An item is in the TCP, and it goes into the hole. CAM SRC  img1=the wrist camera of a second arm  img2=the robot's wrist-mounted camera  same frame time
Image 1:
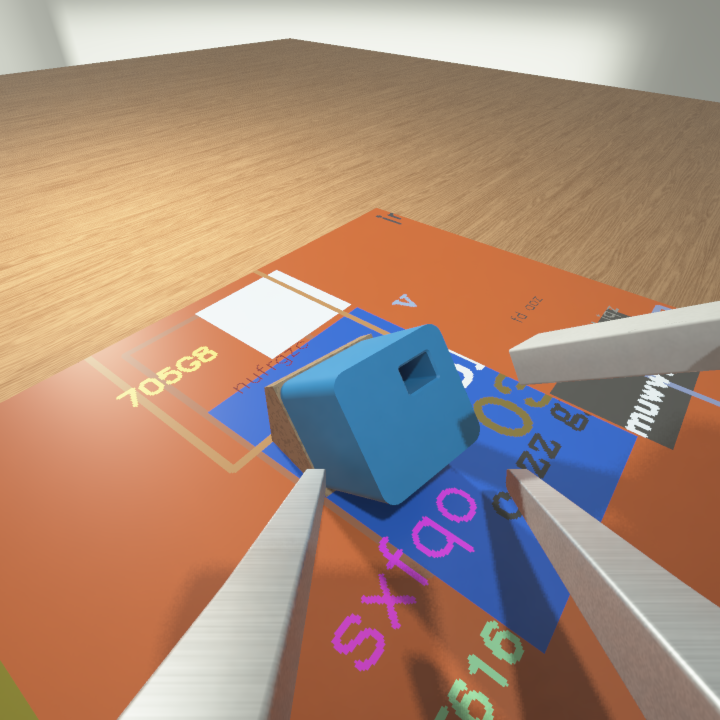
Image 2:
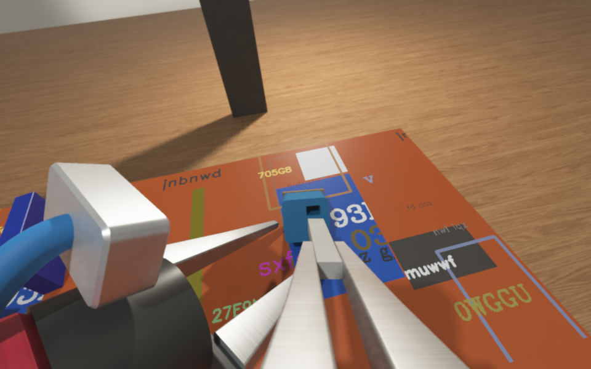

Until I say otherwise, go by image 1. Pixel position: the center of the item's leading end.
(530, 358)
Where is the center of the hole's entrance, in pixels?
(419, 372)
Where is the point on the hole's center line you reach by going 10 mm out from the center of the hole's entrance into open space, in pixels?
(440, 370)
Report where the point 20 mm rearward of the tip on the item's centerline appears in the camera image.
(610, 348)
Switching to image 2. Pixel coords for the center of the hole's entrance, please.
(313, 210)
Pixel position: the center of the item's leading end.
(315, 224)
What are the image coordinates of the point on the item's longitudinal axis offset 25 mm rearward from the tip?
(318, 234)
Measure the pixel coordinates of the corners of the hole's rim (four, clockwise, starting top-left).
(306, 206), (319, 205), (320, 214), (307, 215)
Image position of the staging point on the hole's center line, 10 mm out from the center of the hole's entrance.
(314, 213)
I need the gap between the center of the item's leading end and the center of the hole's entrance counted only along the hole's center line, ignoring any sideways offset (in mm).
44.1 mm
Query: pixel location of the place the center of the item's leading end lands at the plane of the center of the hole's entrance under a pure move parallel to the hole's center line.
(312, 210)
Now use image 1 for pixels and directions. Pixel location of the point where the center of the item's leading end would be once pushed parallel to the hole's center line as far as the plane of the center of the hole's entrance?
(416, 373)
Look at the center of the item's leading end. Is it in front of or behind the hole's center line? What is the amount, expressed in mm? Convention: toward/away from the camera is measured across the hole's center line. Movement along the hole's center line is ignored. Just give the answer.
in front, 1.3 mm
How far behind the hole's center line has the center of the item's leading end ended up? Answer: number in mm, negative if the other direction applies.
-1.3
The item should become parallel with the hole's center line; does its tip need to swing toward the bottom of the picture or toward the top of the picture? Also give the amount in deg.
0 degrees
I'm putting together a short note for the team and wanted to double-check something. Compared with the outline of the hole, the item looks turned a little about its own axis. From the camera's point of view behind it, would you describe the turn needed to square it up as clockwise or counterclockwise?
Counterclockwise
